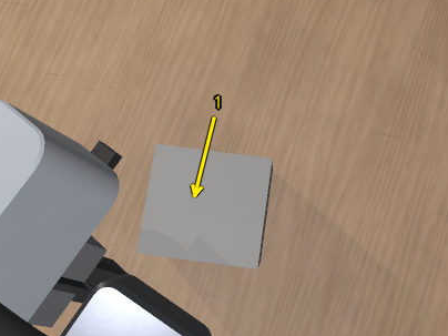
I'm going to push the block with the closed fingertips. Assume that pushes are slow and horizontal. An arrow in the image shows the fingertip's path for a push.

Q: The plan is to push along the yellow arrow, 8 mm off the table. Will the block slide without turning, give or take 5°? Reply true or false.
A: false
